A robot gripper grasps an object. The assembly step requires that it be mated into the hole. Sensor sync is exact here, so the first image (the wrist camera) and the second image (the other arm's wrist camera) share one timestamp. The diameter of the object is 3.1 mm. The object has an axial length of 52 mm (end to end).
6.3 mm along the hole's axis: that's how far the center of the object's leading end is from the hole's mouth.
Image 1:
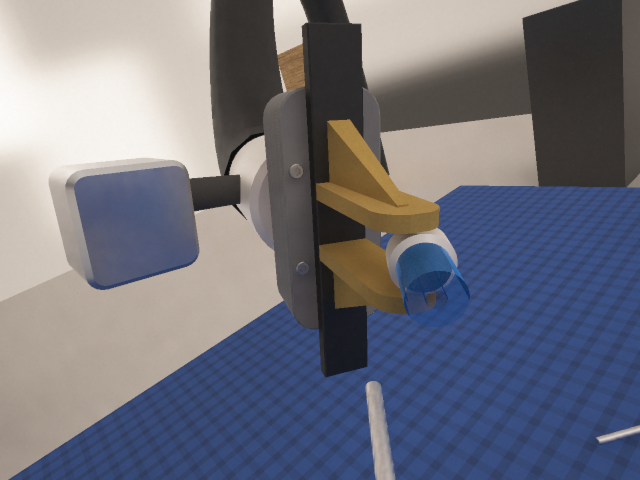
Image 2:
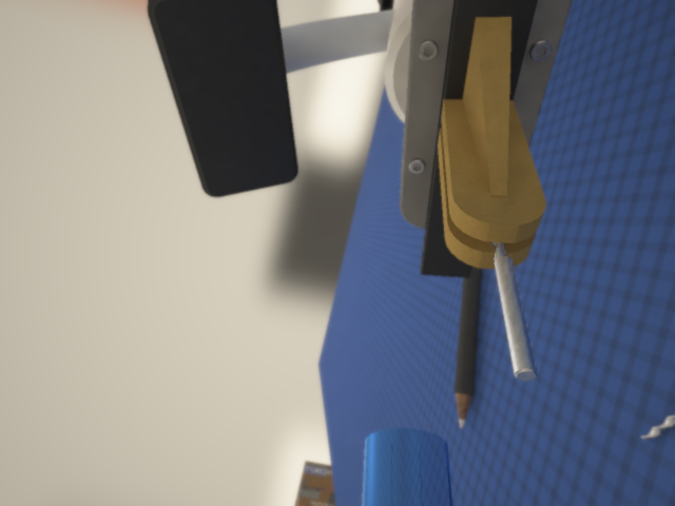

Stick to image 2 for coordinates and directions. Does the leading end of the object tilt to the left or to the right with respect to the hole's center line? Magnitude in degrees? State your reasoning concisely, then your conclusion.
Leading end at (526, 376)
20 mm back along its center line: (505, 274)
If it were straight, that would be at (502, 271)
The difference has a component of 3.7 px to the right
At about 6.07 px/mm, that's 3.7 / 6.07 = 0.6 mm
Its rear end leans asin(0.6 / 20) = 2° that way, so its leading end points to the left
Answer: Left, 2 deg
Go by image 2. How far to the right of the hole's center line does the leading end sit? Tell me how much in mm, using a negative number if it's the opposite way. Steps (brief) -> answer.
Leading end at (526, 376), hole at (405, 444)
Gap along the axis ≈ 6.3 mm
Pushed straight in, it lands at (536, 420)
Its miss has a component of 132.3 px to the right
Scale that way ≈ 7.18 px/mm
Offset = 132.3 / 7.18 = 18.4 mm
Answer: 18.4
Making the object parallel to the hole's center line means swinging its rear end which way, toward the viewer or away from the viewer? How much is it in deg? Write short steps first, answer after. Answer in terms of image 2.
Leading end at (526, 376)
20 mm back along its center line: (505, 274)
If it were straight, that would be at (502, 271)
The difference has a component of 3.3 px away from the viewer
At about 3.74 px/mm, that's 3.3 / 3.74 = 0.9 mm
Its rear end leans asin(0.9 / 20) = 3° that way, so its leading end points toward the viewer
Answer: Toward, 3 deg
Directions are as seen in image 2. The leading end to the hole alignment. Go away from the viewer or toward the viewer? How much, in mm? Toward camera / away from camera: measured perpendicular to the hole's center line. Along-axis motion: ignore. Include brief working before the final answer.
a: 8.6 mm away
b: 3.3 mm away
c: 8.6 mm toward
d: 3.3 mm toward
Image 2: leading end at (526, 376), hole at (405, 444)
Image 1: leading end at (373, 385), hole at (436, 299)
Let g be the gap along the axis, d the offset away from image 2's camera, and s the offset to the right in image 2
s ≈ 18.4 mm
In image 2 it looks 9.7 mm out along the axis: 0.94 g - 0.34 d + 0.05 s = 9.7
In image 1 it looks -17.8 mm across the axis (right is positive): 0.81 d - 0.59 s = -17.8
Solving: g = 6.2 mm, d = -8.6 mm
Answer: a
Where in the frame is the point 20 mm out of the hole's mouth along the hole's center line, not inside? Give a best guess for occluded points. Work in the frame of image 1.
(464, 367)
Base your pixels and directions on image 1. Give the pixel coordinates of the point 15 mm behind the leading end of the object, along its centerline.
(381, 452)
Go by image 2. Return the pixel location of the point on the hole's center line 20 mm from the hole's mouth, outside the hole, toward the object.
(404, 336)
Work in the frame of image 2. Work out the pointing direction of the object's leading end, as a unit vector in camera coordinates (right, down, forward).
[-0.13, 0.69, -0.71]
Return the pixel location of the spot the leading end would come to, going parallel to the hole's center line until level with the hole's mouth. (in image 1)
(371, 364)
